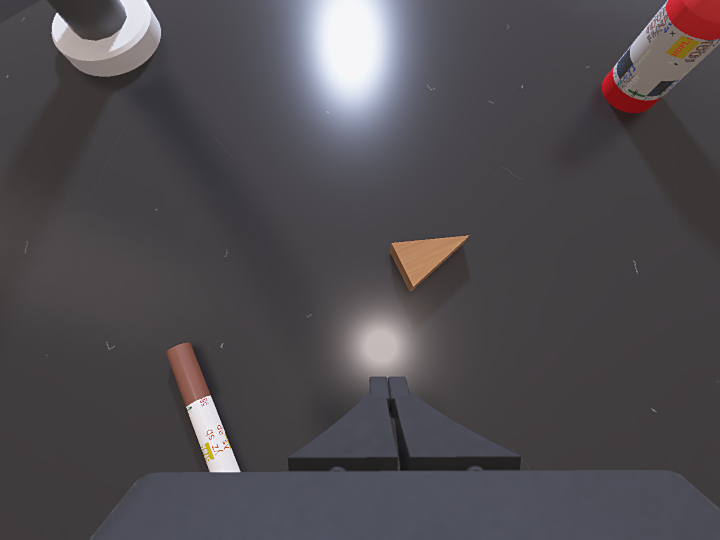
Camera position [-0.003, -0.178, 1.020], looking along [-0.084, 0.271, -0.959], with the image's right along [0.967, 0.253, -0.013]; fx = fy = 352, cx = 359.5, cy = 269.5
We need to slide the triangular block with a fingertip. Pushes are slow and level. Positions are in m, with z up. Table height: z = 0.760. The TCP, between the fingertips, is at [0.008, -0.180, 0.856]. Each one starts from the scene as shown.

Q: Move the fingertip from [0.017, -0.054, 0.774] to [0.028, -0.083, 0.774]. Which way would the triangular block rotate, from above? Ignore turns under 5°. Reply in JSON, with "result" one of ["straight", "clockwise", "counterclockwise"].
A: {"result": "clockwise"}

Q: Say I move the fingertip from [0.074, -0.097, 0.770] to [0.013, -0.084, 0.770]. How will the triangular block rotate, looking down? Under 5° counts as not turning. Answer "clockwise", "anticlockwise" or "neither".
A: anticlockwise

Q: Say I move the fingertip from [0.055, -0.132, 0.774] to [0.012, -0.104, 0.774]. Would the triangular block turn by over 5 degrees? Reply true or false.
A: true
